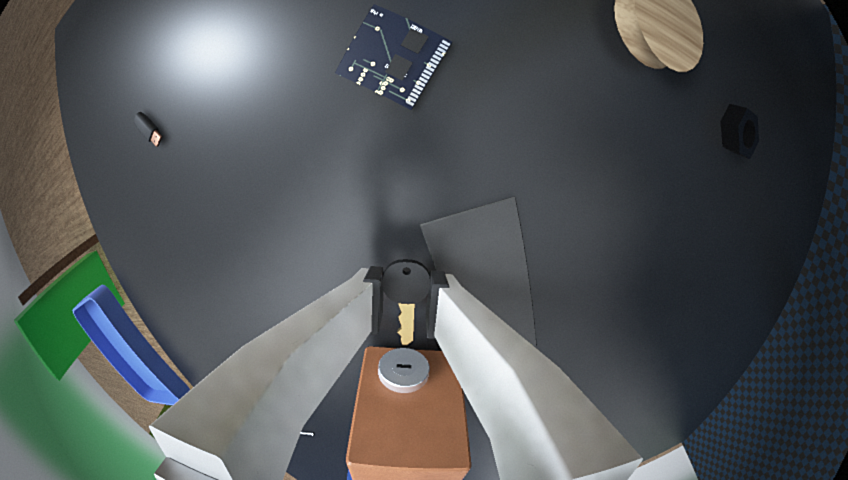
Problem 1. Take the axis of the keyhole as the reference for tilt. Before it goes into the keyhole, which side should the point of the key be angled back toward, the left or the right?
It should be angled back toward the left.

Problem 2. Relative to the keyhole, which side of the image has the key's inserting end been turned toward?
Right

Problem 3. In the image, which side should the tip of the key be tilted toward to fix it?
Left

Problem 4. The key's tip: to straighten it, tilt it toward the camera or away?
Away, by 8°.
